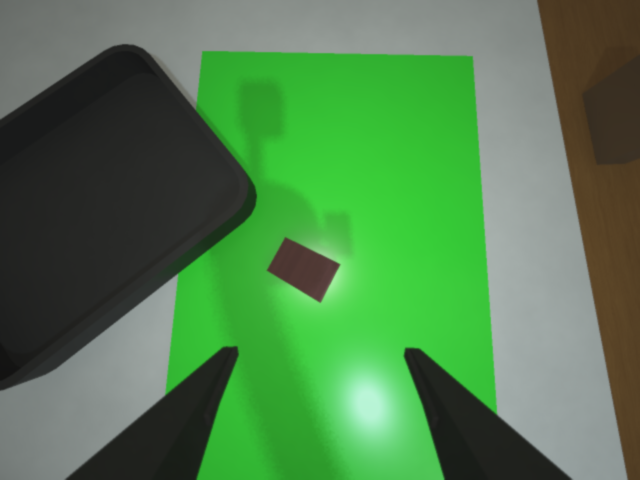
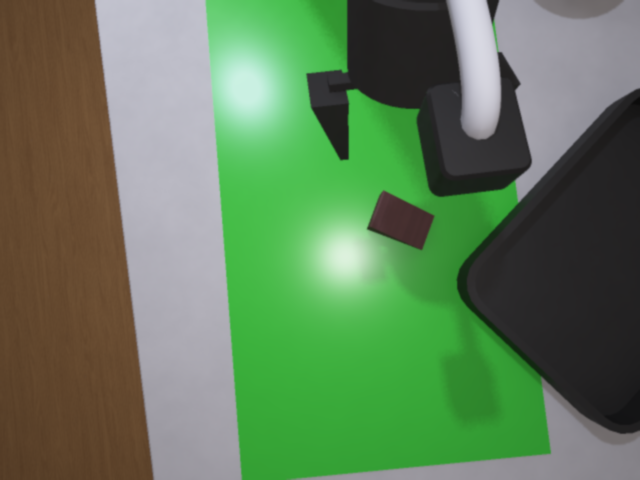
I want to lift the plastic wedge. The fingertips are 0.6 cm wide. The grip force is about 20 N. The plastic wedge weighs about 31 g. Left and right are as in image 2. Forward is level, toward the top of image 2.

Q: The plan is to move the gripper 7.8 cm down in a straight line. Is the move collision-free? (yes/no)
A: yes
